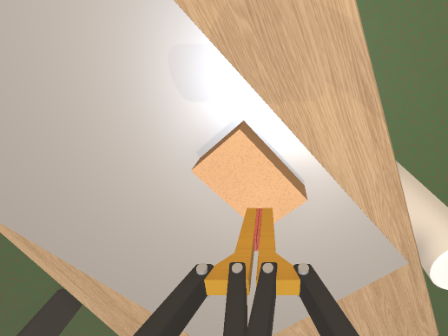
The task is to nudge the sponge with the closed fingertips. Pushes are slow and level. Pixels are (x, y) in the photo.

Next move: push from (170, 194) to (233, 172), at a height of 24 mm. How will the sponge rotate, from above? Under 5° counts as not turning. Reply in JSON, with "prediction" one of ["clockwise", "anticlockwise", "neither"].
{"prediction": "clockwise"}
